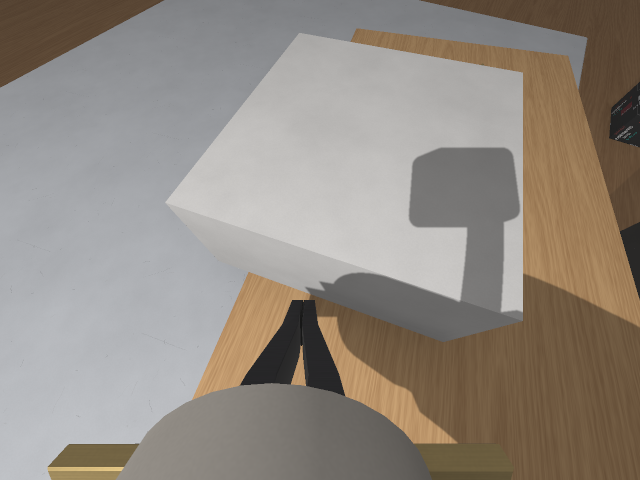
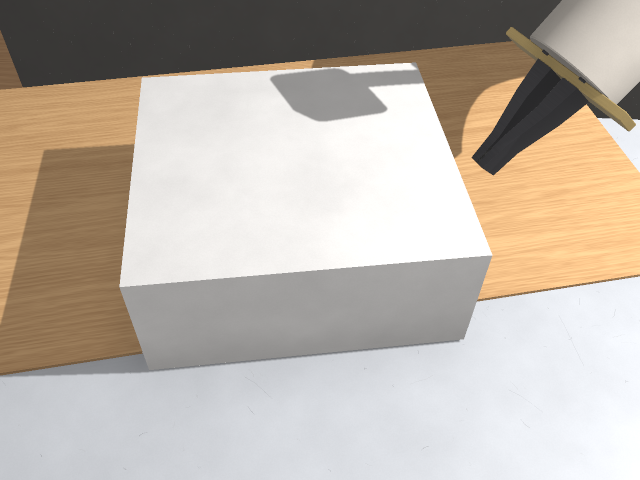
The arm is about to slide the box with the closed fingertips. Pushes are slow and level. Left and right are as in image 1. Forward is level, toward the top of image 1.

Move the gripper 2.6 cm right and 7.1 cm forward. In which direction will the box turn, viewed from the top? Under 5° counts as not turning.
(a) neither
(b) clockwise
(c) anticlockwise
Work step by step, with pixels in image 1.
The push goes from (303, 314) to (345, 206).
In image 1, it goes mostly up.
The center of mass is at (363, 171). Projected to the push's height, it's at (367, 151).
The push's line passes through the center of mass.
Pushing up, through the center of mass, slides it with almost no turn.
Answer: a

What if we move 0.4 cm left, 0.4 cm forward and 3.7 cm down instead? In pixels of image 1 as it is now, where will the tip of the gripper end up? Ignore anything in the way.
(301, 319)

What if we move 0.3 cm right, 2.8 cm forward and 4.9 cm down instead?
(313, 290)

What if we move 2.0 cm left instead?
(266, 314)

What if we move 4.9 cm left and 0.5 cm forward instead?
(214, 304)
